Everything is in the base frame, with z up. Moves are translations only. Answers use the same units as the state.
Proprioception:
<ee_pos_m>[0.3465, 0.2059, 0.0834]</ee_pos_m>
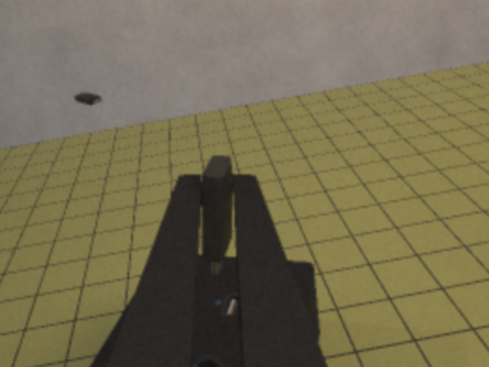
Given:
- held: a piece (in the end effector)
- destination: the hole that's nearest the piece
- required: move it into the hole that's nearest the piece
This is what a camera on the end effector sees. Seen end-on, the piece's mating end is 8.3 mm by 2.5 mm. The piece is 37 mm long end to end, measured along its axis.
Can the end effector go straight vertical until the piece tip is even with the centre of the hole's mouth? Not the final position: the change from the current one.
[0.0000, 0.0000, -0.0216]

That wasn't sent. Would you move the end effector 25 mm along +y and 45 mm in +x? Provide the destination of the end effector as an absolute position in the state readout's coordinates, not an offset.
[0.3915, 0.2309, 0.0834]
